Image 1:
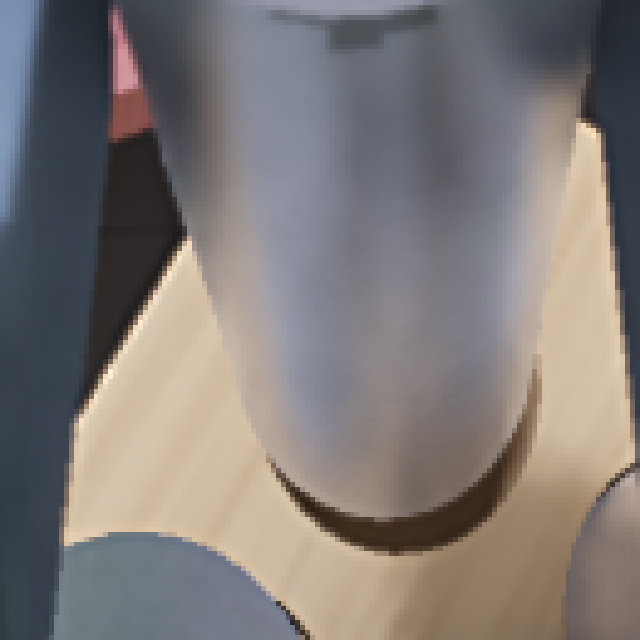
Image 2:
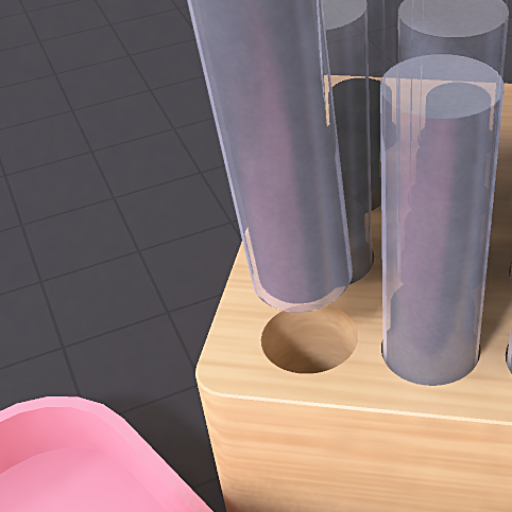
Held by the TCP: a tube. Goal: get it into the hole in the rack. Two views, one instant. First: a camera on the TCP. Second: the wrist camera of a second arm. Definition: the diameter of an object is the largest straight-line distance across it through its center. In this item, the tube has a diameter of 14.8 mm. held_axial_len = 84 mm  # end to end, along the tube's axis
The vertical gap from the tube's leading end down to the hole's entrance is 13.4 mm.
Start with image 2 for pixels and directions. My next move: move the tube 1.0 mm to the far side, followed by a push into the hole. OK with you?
No. Swing the tube's rear end 3.1° right and 2.3° to the far side, pivoting on its tip. Then make that move, and push it straight in.
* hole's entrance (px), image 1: x=397, y=382
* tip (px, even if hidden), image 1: x=383, y=343
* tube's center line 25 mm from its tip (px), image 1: x=376, y=232
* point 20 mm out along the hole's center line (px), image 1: x=403, y=339
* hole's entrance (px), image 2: x=309, y=337
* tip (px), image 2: x=303, y=279
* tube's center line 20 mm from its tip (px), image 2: x=284, y=172
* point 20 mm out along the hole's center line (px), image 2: x=300, y=241
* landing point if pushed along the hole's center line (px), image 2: x=308, y=341
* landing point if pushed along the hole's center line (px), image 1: x=381, y=372
